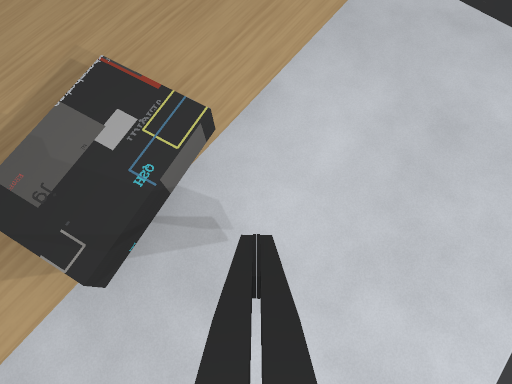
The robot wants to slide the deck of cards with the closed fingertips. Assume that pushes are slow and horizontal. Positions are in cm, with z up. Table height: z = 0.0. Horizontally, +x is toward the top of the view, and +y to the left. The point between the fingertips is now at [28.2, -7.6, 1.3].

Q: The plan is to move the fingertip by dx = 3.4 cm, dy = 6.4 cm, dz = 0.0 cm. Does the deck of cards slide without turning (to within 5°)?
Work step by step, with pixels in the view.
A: The push goes from [256, 243] to [119, 170].
In the view, it goes mostly left.
The center of mass is at [103, 163]. Projected to the push's height, it's at [99, 159].
The push's line passes through the center of mass.
Pushing left, through the center of mass, slides it with almost no turn.
Answer: Yes
